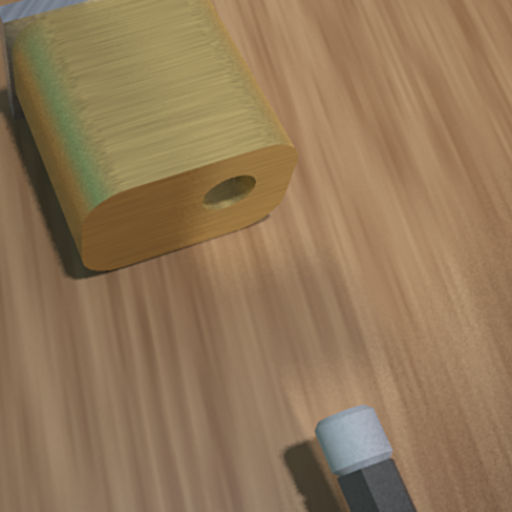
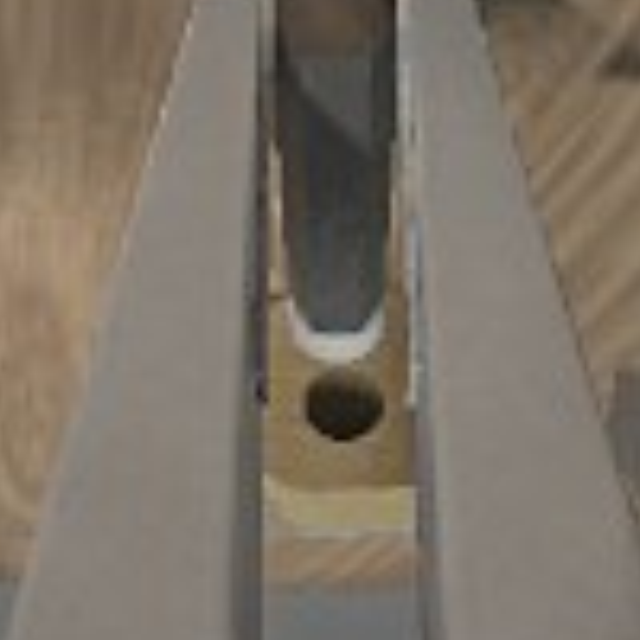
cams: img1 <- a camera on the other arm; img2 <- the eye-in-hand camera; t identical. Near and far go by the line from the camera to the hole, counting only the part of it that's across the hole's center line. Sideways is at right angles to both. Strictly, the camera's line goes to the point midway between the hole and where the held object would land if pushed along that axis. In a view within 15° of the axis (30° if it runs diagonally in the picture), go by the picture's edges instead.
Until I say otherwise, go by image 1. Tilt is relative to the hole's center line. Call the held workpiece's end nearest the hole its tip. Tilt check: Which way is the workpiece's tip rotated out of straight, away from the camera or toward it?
The tip is rotated 5.2° toward the camera.
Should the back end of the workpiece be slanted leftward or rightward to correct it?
It should be slanted rightward.
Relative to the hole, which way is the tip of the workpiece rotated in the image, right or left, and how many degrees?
Right, 3.6 degrees
